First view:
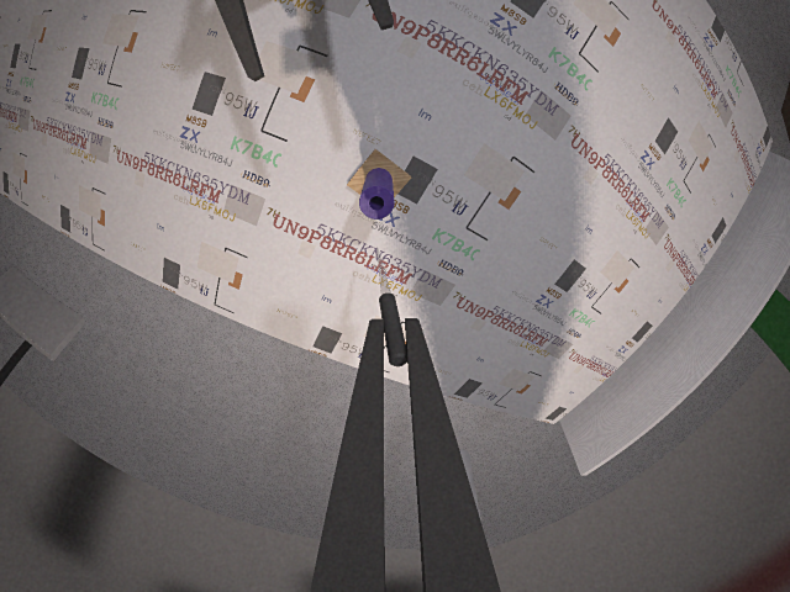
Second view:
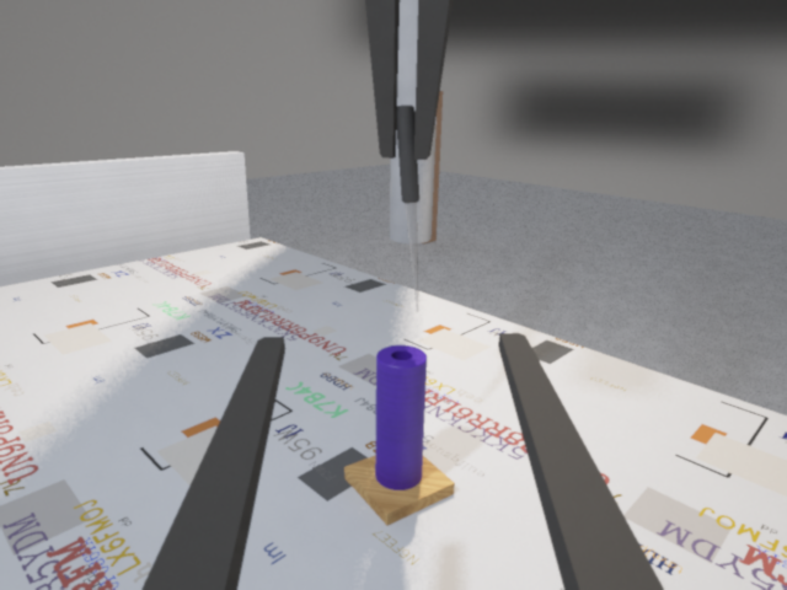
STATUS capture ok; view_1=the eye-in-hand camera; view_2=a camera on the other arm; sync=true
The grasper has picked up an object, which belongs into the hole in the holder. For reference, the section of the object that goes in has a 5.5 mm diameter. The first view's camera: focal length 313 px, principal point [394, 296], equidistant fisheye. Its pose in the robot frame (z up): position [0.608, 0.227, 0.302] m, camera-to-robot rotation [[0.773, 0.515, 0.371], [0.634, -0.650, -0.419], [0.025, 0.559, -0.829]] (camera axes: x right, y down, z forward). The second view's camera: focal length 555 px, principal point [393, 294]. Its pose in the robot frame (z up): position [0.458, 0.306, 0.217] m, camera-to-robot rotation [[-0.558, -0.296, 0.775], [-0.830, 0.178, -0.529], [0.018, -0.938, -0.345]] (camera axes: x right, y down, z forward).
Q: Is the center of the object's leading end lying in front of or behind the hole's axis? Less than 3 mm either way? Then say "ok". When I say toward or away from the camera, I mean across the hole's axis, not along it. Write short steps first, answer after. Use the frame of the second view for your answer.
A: The second view: tip at [417, 311], hole at [401, 355]
The first view: tip at [377, 248], hole at [376, 203]
Let g be the gap along the axis, d the offset away from the second view's camera, and s the offset to the right in the second view
s ≈ 6.7 mm
In the second view it looks 21.3 mm out along the axis: 0.9 g + 0.44 d - 0.01 s = 21.3
In the first view it looks 29.0 mm out along the axis: 0.29 g + 0.89 d + 0.34 s = 29.0
Solving: g = 10.8 mm, d = 26.5 mm
Final answer: Behind

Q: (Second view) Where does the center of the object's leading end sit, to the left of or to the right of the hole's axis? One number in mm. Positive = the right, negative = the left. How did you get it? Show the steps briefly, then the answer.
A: Tip at [417, 311], hole at [401, 355]
Gap along the axis ≈ 10.7 mm
Pushed straight in, it lands at [416, 331]
Its miss has a component of 14.3 px to the right
Scale that way ≈ 2.13 px/mm
Offset = 14.3 / 2.13 = 6.7 mm
Final answer: 6.7

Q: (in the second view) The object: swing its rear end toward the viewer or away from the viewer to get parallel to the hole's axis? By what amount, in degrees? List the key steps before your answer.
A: If it were straight, the object would be seen about 68° from end-on
It's seen about 74° from end-on
Its rear end leans 74 - 68 = 6° away from the viewer, so its tip points toward the viewer
Final answer: Toward, 6°
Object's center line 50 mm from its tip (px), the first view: [386, 295]
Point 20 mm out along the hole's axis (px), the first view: [375, 213]
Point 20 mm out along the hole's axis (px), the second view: [402, 314]
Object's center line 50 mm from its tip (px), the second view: [411, 208]
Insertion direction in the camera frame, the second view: [-0.02, 0.94, 0.34]
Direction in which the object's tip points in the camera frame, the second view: [0.07, 0.97, 0.25]
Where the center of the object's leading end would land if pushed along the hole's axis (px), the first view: [377, 241]
